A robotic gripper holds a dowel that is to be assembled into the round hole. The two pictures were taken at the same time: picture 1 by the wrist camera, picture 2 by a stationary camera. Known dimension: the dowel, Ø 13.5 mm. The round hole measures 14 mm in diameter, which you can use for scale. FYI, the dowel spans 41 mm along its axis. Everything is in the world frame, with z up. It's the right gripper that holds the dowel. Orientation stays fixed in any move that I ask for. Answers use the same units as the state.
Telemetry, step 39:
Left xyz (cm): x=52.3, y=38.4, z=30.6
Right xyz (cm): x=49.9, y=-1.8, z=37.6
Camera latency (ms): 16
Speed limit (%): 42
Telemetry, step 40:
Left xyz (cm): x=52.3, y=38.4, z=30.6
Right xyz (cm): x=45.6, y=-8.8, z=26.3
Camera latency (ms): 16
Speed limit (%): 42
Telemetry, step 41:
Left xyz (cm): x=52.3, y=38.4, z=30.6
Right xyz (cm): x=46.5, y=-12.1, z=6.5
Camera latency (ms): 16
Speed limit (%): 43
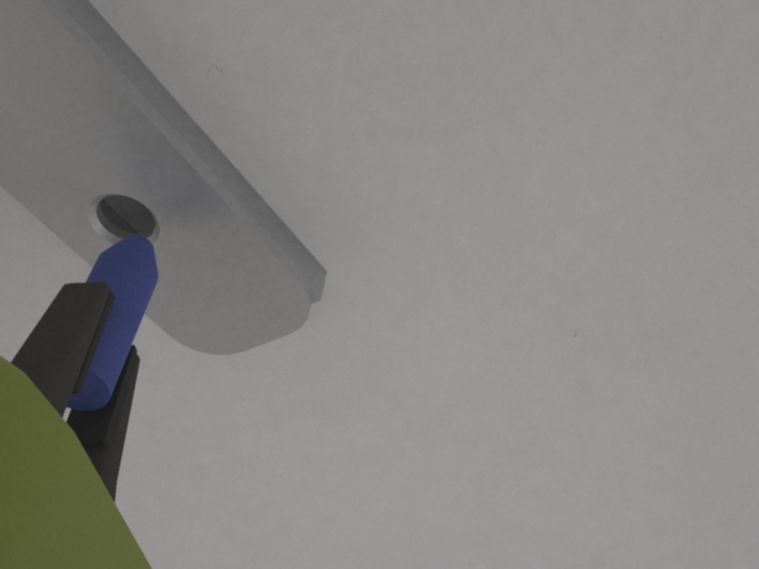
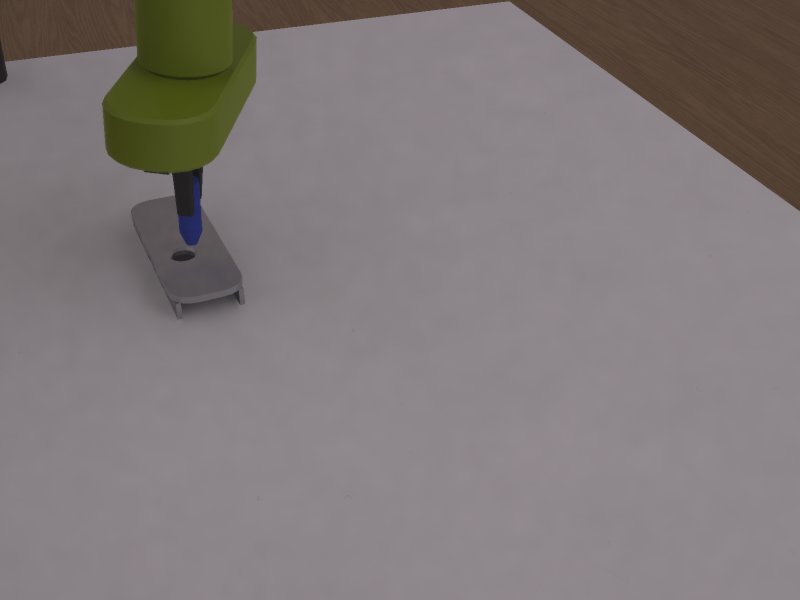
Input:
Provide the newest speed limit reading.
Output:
43%
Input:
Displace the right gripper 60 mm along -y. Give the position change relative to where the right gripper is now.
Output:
x=0.0, y=-6.0, z=0.0
